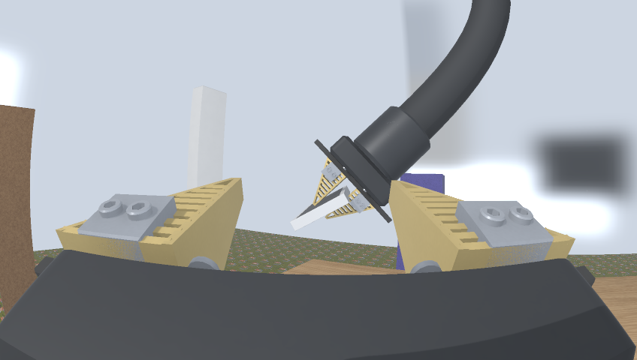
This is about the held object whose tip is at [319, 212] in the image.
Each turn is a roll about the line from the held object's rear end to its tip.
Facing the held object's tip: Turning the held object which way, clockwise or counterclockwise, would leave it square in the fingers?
counterclockwise
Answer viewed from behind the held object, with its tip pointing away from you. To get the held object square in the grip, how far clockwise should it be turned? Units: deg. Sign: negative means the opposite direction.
+14
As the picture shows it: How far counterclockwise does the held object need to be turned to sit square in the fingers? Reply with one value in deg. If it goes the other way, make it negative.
+14
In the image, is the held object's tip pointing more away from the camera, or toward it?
toward
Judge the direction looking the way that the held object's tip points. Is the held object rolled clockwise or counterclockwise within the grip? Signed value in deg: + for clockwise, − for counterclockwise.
-14
